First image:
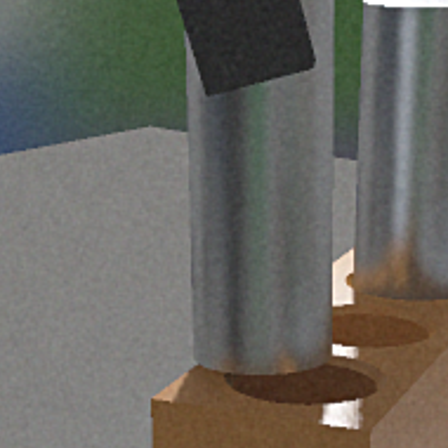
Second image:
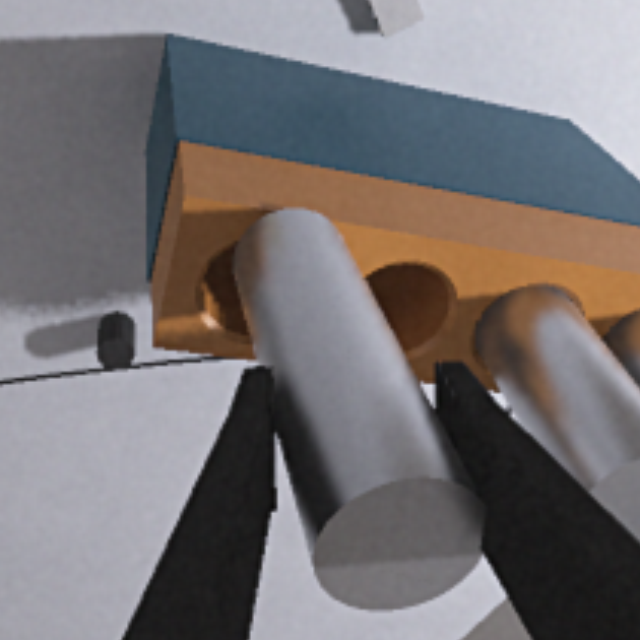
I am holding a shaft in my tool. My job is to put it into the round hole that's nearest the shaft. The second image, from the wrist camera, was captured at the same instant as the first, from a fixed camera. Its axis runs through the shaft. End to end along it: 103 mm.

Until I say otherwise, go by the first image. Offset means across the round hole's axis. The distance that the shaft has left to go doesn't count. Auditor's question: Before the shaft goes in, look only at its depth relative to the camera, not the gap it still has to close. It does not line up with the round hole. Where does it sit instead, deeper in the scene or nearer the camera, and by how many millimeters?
Deeper in the scene, 9.2 mm
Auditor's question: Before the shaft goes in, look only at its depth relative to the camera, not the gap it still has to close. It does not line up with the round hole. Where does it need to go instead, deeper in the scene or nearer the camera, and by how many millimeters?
Nearer the camera, 9.2 mm
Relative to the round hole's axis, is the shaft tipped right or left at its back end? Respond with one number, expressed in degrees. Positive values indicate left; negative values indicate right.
1
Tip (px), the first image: (262, 355)
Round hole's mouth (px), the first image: (305, 377)
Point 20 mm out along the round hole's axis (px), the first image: (307, 287)
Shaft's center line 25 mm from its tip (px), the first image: (261, 243)
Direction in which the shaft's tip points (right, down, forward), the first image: [0.03, 0.94, 0.33]
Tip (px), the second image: (289, 261)
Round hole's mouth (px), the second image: (258, 292)
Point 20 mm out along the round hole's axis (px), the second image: (267, 333)
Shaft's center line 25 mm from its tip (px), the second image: (308, 308)
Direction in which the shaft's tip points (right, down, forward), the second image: [-0.16, -0.52, 0.84]
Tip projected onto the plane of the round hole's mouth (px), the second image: (288, 258)
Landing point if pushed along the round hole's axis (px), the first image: (262, 362)
